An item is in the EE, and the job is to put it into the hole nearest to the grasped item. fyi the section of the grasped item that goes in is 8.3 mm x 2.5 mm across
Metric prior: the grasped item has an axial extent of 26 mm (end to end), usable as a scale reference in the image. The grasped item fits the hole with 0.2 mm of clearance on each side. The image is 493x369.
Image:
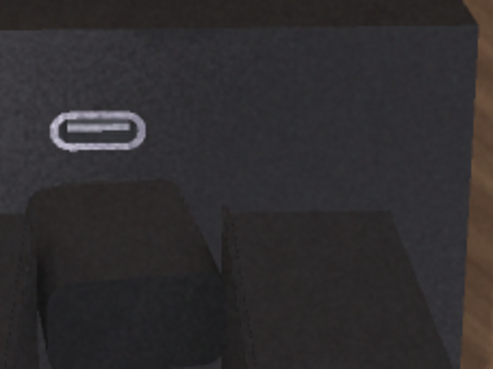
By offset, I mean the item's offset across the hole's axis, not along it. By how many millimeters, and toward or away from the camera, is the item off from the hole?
1 mm toward the camera.
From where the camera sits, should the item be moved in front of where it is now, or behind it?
behind
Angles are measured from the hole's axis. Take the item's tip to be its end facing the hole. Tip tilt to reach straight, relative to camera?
6° toward the camera.
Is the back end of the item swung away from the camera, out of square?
No
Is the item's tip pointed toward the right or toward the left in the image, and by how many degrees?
Toward the left, 8°
